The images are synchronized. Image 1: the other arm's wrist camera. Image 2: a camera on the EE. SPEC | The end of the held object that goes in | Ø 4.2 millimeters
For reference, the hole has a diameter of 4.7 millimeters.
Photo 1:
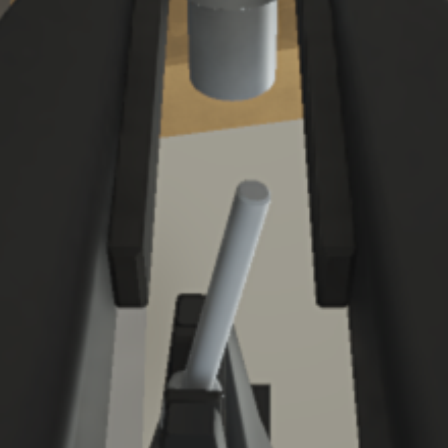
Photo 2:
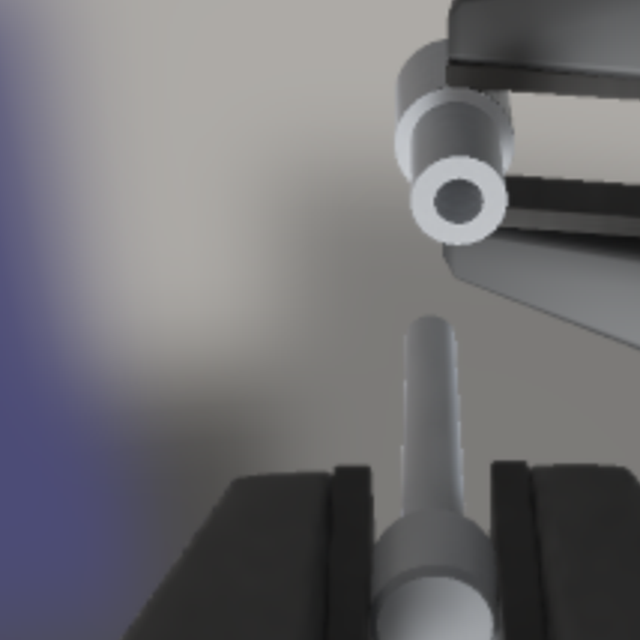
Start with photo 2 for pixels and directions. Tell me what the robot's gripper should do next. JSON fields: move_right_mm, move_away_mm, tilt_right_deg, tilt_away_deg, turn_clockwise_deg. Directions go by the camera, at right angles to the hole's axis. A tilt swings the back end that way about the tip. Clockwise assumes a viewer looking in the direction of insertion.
{"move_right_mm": 3.2, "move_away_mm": -2.4, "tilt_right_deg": 0, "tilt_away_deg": 11, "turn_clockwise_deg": 0}
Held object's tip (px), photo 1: (254, 190)
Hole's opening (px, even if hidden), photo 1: (232, 74)
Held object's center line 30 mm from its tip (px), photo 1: (207, 350)
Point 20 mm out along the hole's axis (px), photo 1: (232, 212)
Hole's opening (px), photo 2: (458, 201)
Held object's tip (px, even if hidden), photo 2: (430, 337)
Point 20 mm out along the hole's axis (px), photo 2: (466, 314)
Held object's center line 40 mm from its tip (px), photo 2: (434, 569)
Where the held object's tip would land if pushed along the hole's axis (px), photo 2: (426, 226)
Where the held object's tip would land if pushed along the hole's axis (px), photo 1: (256, 56)
